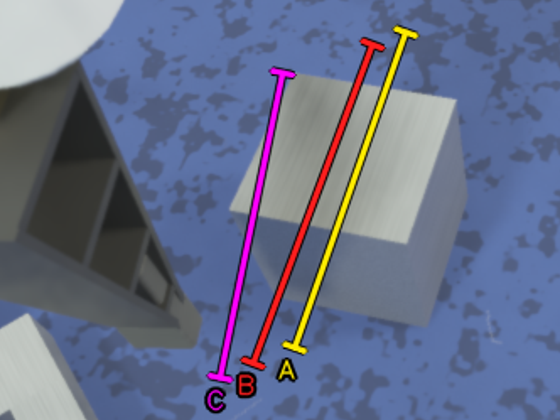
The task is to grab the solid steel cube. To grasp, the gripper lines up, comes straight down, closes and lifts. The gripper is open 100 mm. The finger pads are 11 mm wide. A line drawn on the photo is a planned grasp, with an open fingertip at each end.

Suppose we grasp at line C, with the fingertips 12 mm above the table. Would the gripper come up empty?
Yes.
